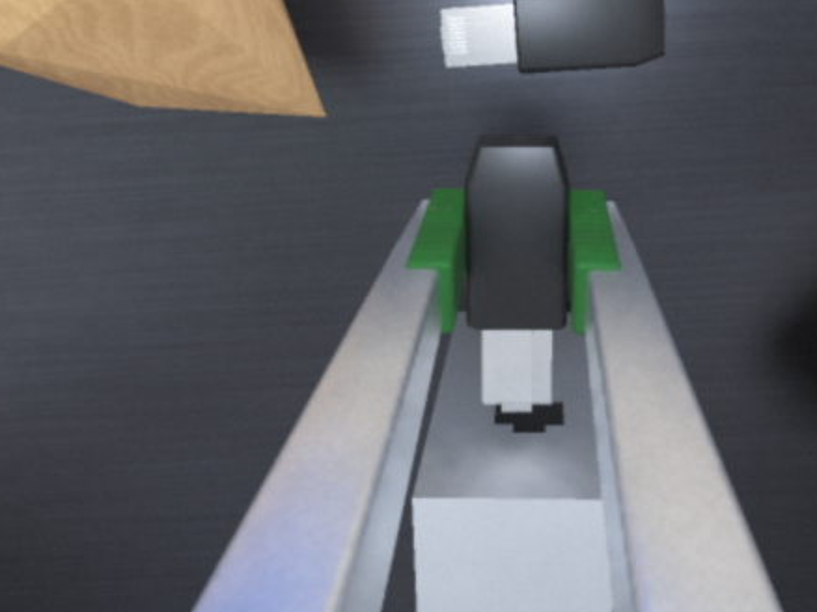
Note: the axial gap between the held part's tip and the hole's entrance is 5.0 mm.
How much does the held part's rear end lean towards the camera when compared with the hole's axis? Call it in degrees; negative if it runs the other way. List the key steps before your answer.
Tip at x=517, y=394
30 mm back along its center line: x=517, y=231
If it were straight, that would be at x=517, y=231
The difference has a component of 0.0 px away from the camera
At about 2.05 px/mm, that's 0.0 / 2.05 = 0.0 mm
Its rear end leans asin(0.0 / 30) = 0° that way
=> 0

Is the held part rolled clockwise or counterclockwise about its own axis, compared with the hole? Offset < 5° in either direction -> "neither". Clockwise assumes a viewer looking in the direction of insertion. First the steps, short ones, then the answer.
Across its tip, its midline runs from x=484, y=393 to x=550, y=394
Matched to the hole, that would run from x=484, y=393 to x=550, y=394
So it's rolled about 0°
=> neither
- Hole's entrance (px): x=529, y=412
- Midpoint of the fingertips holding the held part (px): x=518, y=218
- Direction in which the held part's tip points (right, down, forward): [-0.01, 0.97, 0.26]
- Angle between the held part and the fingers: 95°
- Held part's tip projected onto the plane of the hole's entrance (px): x=517, y=419
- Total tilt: 0°
